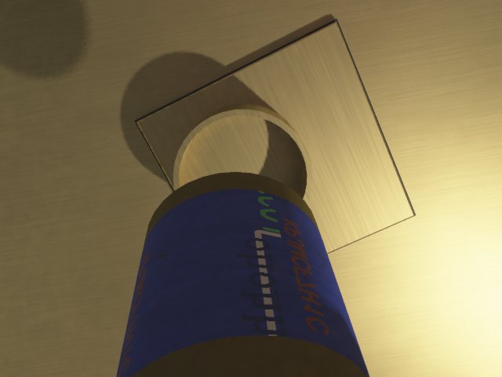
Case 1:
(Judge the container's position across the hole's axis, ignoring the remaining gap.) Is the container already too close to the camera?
No
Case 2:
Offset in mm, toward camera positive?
-2 mm
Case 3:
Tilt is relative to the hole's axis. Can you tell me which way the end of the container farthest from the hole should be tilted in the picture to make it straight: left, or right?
Left
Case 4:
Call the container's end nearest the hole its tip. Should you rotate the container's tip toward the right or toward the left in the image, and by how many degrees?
Toward the right, 5.3°
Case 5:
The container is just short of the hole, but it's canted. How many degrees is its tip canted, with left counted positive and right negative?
+5.3°
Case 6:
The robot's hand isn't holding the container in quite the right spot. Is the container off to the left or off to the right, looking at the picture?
It's off to the left.
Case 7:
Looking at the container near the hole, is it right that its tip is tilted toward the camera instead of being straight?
Yes
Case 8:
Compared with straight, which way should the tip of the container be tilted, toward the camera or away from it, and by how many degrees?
Away from the camera, 15.1°
